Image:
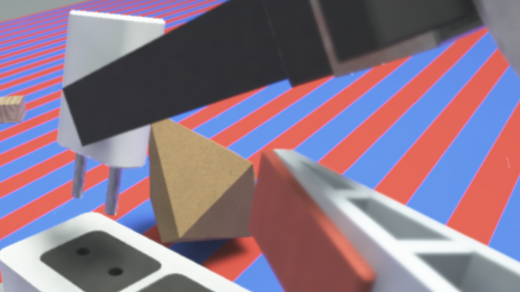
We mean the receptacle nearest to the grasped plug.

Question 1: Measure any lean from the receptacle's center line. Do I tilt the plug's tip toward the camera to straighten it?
No.
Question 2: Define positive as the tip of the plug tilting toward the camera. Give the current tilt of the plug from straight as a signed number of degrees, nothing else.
8
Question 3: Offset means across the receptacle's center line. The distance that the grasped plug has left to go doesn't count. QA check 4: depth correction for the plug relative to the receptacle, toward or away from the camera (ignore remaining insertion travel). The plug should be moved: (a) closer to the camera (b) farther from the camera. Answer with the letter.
a
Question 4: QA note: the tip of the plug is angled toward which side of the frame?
Left
